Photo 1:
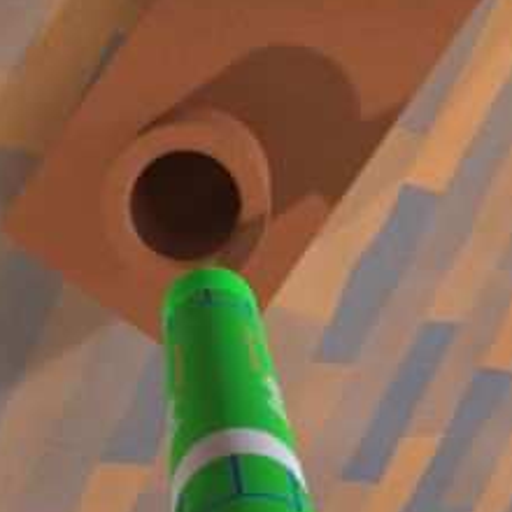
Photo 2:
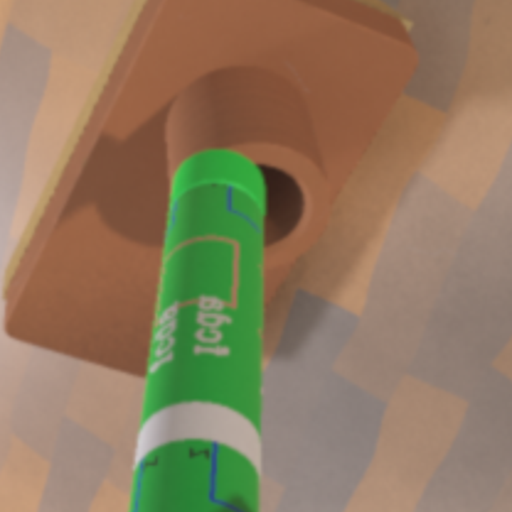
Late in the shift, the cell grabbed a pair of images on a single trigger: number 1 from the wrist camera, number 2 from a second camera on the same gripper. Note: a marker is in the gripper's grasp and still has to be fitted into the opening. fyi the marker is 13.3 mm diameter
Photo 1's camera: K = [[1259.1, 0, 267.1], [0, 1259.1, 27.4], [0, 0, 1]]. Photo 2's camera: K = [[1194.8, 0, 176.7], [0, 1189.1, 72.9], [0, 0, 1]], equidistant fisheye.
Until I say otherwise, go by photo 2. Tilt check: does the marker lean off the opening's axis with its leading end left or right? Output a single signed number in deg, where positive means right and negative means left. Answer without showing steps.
6
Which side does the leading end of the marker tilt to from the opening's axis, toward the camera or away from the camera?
away
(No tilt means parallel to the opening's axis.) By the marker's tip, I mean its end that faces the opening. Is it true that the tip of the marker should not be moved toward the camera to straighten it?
No
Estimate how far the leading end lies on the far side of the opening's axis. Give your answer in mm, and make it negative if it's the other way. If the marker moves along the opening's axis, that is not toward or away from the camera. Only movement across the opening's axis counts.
-13
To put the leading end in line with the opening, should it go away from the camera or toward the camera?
away
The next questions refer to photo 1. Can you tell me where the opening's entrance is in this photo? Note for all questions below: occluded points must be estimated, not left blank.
(185, 206)
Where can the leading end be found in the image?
(208, 309)
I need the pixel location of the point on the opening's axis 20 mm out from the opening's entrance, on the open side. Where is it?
(175, 232)
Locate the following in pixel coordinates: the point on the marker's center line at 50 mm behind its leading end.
(234, 469)
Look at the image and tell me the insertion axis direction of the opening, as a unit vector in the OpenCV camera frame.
[0.00, -0.03, 1.00]
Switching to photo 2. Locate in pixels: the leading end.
(218, 184)
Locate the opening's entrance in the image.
(252, 211)
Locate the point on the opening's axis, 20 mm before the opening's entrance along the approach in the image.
(265, 292)
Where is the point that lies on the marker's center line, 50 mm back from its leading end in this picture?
(201, 417)
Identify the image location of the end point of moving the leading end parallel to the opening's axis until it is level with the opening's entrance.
(214, 148)
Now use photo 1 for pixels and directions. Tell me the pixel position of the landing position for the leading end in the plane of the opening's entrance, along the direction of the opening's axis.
(211, 293)
